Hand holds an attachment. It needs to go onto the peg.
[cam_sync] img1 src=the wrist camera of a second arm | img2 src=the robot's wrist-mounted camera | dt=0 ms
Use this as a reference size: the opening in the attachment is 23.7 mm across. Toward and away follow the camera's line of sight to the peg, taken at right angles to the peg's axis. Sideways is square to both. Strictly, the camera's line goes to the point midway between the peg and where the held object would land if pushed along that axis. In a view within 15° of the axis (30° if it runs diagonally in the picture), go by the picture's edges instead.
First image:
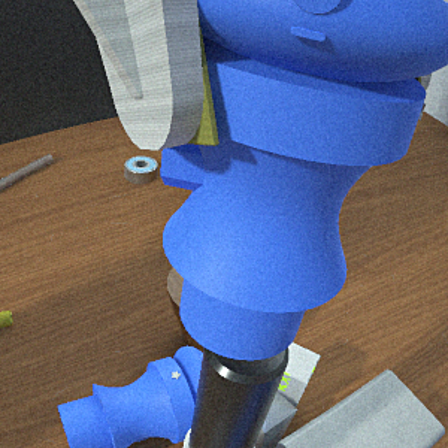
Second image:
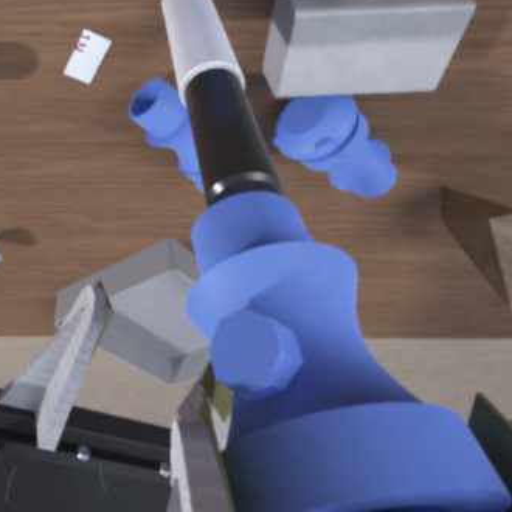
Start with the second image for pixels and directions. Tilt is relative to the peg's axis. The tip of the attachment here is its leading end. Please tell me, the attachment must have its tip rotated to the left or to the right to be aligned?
To the right.
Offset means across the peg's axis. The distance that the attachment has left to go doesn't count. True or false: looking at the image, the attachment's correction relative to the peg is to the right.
True
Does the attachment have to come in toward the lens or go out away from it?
out
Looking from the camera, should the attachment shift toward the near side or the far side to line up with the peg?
Far side
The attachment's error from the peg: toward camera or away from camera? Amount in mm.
Toward camera, 3.2 mm.
